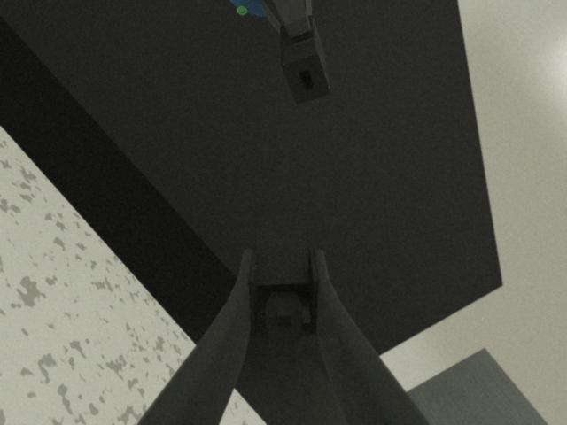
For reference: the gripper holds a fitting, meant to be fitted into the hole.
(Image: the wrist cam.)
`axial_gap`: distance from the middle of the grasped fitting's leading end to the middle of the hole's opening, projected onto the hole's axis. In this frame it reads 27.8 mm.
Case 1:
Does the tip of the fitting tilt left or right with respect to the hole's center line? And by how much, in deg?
left, 0.1°
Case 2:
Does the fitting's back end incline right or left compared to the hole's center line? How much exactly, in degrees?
right, 0.1°
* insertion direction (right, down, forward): [-0.03, -0.79, 0.61]
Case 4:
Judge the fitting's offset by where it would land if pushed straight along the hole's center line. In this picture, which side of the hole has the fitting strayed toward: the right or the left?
It has strayed toward the left.
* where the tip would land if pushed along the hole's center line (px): [279, 153]
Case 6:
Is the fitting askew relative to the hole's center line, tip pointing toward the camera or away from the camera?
away
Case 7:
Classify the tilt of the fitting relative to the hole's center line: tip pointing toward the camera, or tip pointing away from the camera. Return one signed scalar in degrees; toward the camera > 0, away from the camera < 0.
-3.1
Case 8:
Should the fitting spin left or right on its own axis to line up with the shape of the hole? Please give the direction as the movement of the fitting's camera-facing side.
left
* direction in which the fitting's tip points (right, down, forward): [-0.03, -0.76, 0.65]
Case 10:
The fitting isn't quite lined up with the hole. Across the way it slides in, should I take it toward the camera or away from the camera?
toward
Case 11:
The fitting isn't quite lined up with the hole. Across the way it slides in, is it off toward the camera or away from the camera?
away
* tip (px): [281, 214]
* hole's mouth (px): [306, 80]
